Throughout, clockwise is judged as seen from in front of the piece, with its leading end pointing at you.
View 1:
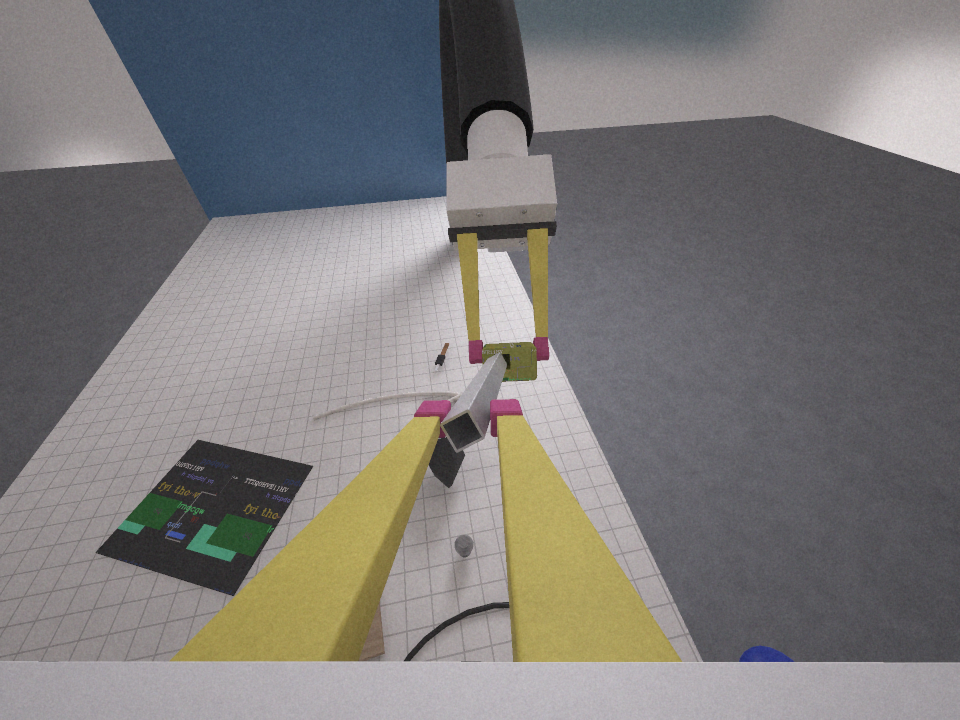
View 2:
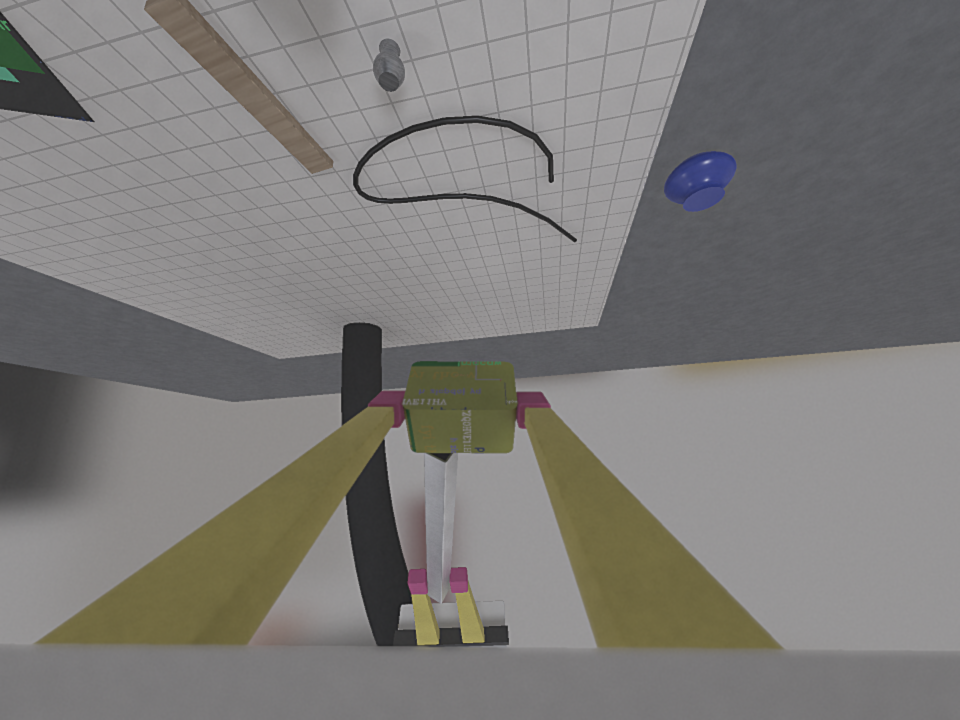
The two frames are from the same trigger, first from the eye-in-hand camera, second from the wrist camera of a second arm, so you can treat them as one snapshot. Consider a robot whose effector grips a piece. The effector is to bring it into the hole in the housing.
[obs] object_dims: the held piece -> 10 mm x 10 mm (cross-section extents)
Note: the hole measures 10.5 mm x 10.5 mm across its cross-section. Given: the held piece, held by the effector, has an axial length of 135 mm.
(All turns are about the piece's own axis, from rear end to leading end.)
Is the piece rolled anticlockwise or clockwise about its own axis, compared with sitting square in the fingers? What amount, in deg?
29 degrees clockwise
